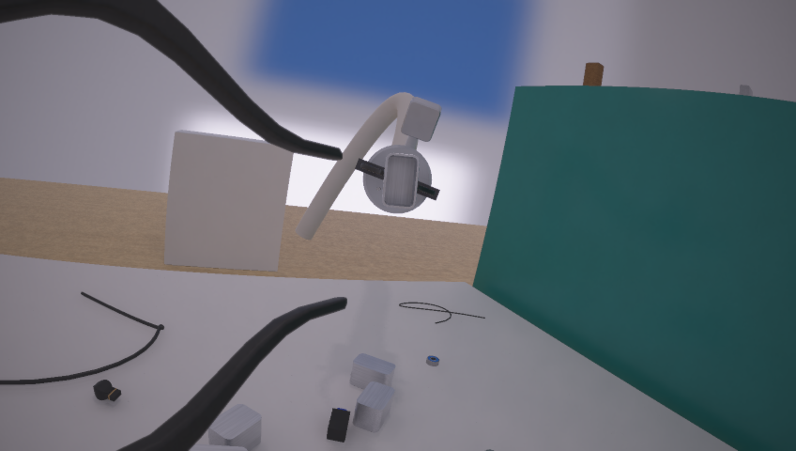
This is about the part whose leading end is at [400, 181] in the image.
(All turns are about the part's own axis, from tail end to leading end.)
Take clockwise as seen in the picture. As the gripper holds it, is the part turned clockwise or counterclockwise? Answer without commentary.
Counterclockwise
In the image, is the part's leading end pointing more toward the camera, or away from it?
Toward
